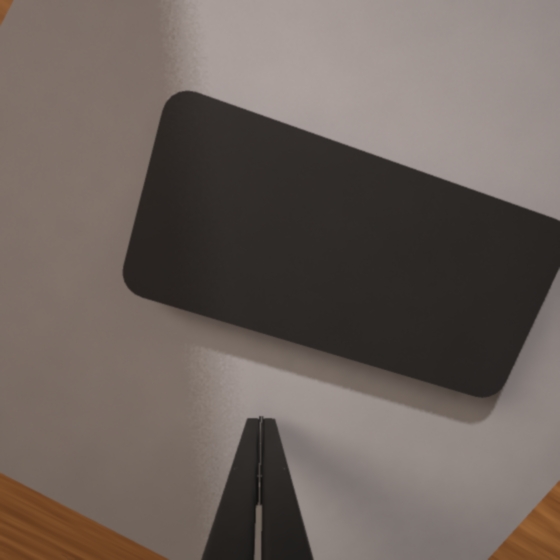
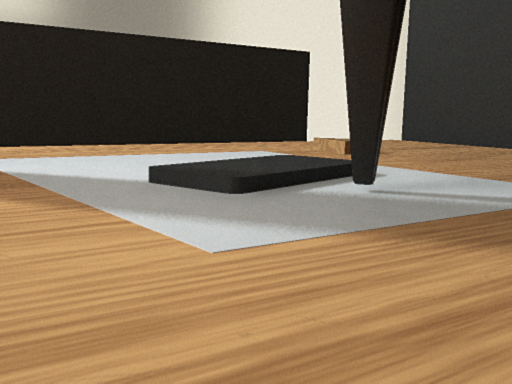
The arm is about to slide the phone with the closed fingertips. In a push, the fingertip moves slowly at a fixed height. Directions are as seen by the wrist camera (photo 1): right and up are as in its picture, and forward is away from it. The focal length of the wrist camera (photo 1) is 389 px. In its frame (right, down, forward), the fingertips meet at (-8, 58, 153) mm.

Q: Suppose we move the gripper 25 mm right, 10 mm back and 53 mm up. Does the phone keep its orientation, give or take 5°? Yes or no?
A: Yes
